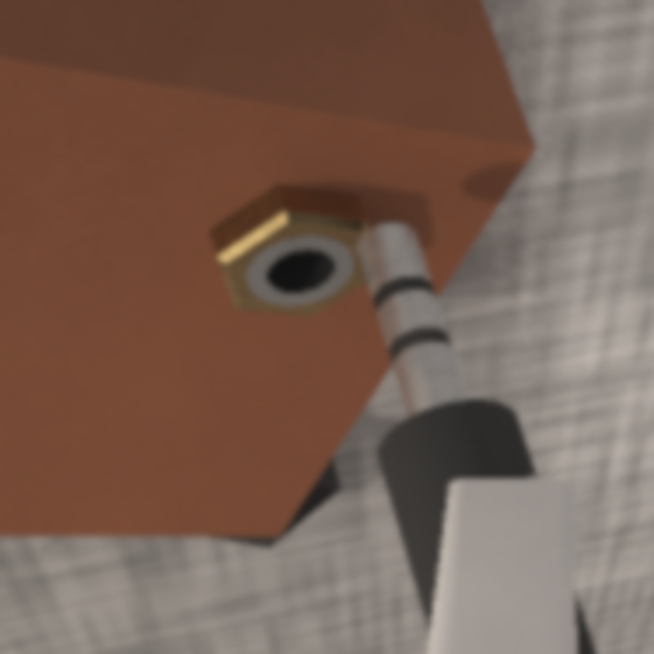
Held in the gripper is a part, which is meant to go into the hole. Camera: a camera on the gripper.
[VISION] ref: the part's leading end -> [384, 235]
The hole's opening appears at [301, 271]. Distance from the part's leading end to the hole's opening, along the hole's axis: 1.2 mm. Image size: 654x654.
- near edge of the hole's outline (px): [293, 250]
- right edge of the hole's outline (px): [334, 262]
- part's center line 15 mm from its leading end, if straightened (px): [453, 451]
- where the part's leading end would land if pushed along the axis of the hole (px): [379, 219]
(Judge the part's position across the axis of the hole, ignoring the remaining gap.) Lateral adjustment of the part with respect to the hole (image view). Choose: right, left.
Left
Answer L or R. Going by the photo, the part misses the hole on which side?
R
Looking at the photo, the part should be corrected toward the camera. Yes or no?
No
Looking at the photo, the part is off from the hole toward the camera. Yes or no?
Yes
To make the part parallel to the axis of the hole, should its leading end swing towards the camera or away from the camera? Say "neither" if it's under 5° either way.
neither
